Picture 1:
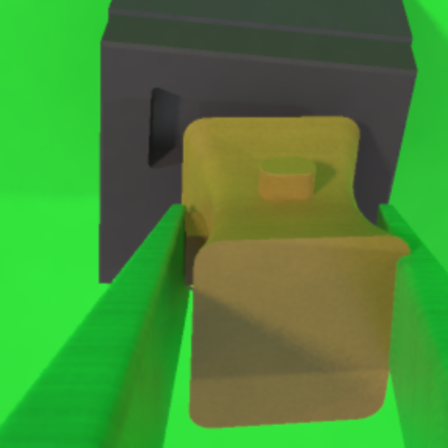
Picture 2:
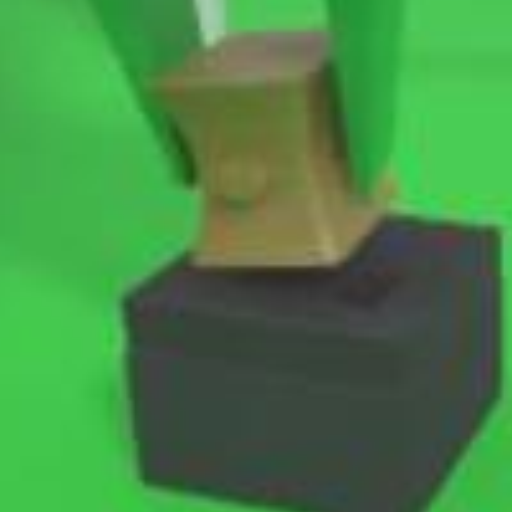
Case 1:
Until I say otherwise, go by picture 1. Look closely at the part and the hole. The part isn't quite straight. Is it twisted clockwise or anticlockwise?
anticlockwise
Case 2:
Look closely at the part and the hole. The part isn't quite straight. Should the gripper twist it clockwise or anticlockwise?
clockwise
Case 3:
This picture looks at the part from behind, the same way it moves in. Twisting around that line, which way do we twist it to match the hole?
Clockwise.
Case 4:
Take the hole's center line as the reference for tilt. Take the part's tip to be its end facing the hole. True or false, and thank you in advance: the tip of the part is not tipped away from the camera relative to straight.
False
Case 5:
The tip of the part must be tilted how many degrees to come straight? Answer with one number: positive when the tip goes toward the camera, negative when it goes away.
+3.5°
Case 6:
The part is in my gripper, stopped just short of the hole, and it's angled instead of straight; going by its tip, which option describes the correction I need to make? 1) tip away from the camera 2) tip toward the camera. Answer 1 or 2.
2
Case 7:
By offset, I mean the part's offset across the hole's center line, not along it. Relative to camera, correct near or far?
Near
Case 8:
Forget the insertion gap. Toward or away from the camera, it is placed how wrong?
Too far away from the camera
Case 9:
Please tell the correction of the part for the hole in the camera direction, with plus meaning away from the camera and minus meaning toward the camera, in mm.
-9.0 mm
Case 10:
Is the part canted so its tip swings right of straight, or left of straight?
Left
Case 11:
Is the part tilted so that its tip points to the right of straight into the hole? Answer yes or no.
no
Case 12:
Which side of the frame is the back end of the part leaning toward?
Right
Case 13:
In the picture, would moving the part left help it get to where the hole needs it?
Yes
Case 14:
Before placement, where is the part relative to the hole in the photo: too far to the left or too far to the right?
It's too far to the right.
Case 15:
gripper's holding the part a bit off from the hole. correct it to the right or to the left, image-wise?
to the left
